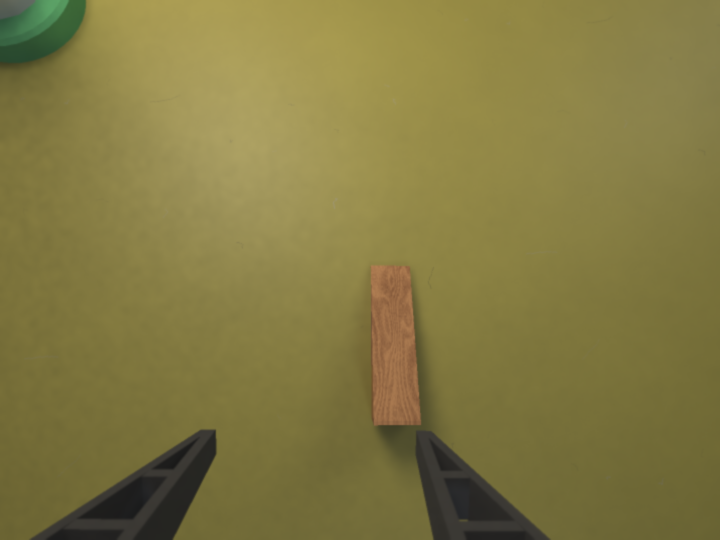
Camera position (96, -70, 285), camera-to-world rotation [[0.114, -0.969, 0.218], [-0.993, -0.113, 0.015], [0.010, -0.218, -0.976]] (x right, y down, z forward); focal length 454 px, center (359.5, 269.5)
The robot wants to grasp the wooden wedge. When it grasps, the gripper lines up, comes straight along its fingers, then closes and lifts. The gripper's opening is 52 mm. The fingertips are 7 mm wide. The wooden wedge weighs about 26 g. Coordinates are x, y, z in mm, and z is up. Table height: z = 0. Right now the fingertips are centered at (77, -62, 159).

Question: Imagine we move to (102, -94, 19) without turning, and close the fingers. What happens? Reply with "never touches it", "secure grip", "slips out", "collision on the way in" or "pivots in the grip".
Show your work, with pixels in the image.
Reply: Open fingertips: (351, 366) and (442, 367)
Their height above the table: 19 mm
Way in: clear.
The fingers overlap it by 10 mm from their tips.
Width at the pads: 24 mm
Once gripped, the pads press on it head-on.
Weight: about 26 g
Center of mass: (392, 361)
The pads can hold that.
Answer: secure grip
